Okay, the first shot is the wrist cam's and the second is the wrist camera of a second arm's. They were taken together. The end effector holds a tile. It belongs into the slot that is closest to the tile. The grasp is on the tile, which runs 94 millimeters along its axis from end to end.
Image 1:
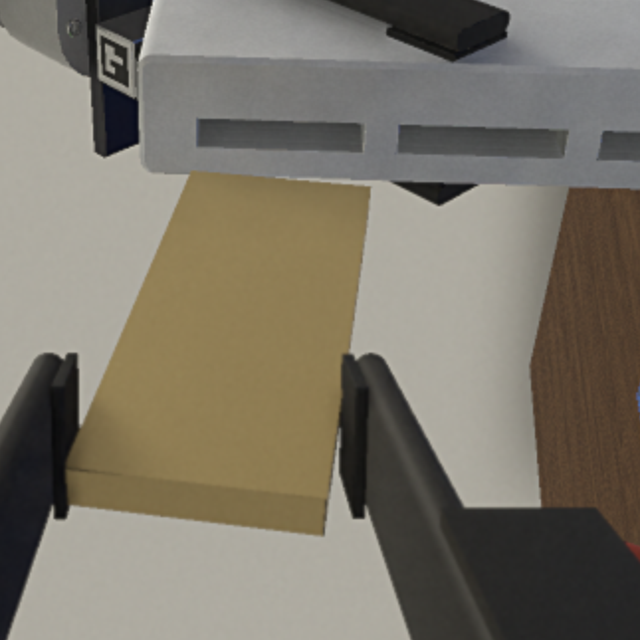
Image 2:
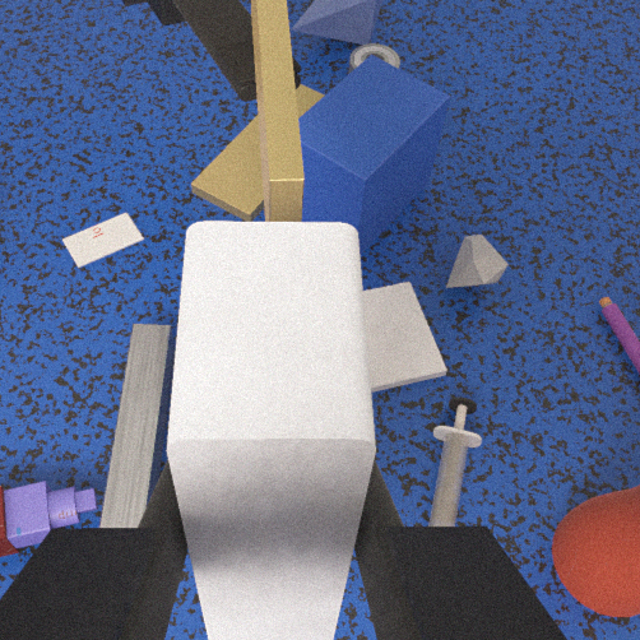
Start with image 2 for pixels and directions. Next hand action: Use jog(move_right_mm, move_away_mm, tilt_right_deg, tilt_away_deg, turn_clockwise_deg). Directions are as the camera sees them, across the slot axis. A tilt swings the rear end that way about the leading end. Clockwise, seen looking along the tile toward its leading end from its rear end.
jog(0.6, 0.0, 3, 7, 0)
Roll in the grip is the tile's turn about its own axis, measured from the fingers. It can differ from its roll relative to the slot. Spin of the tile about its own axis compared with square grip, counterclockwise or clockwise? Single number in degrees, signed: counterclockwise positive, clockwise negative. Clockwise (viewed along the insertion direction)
0
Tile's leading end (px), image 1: [279, 193]
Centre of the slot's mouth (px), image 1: [280, 136]
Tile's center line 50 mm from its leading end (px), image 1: [242, 328]
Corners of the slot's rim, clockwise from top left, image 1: [197, 118], [365, 124], [363, 153], [197, 147]
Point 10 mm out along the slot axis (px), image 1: [280, 158]
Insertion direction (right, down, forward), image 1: [0.04, -0.57, 0.82]
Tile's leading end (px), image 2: [285, 235]
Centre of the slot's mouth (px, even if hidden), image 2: [289, 329]
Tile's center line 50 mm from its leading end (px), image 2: [271, 71]
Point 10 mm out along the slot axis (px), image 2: [288, 290]
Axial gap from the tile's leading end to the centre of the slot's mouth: 25.3 mm
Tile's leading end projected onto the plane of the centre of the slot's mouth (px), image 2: [286, 329]
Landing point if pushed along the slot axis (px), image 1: [280, 133]
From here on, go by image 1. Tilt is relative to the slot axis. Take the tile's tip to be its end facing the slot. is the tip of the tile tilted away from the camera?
yes
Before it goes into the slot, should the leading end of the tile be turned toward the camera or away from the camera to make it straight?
toward
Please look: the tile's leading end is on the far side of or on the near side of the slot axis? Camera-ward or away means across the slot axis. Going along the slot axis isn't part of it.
Near side
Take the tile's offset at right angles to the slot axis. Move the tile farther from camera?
Yes
